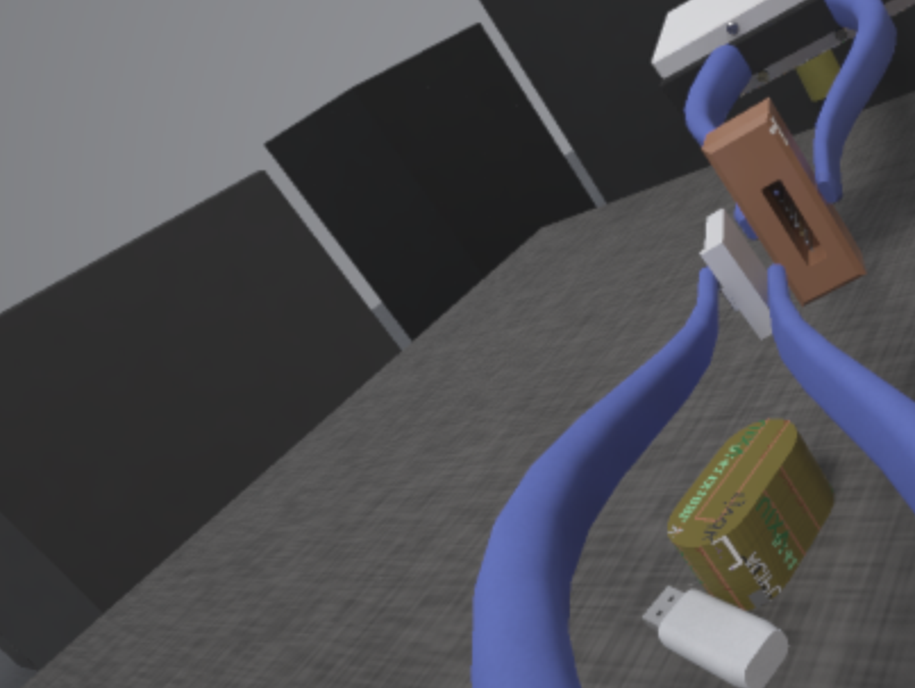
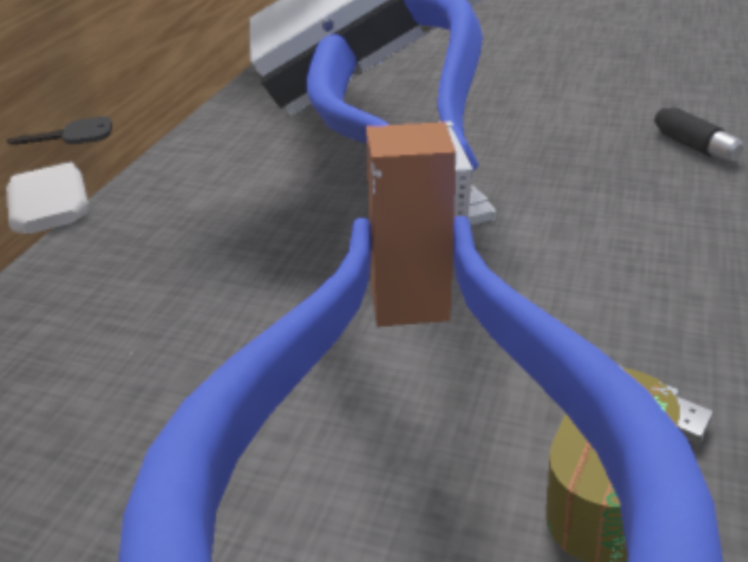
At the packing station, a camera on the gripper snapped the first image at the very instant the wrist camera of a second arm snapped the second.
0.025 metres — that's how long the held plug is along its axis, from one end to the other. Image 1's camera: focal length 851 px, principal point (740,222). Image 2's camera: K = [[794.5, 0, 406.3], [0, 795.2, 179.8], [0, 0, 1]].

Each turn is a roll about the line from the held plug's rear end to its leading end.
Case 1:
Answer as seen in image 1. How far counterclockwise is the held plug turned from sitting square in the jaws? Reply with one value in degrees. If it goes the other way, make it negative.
30
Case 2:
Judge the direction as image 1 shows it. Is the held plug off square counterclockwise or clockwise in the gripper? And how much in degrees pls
Counterclockwise, 30°
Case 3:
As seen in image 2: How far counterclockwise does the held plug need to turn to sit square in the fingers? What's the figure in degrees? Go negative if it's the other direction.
30
